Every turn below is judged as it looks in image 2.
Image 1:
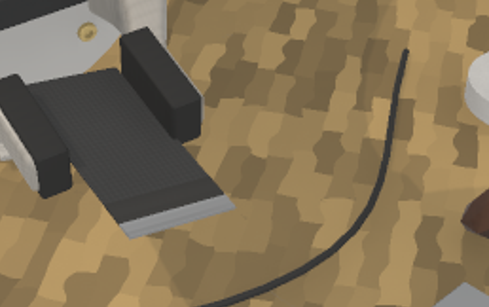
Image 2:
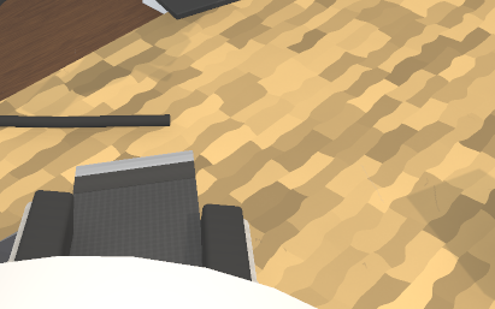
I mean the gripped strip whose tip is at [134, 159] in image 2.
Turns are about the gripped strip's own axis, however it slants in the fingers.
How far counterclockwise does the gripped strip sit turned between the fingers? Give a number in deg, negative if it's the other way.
13.3
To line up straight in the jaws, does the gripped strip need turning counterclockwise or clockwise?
clockwise
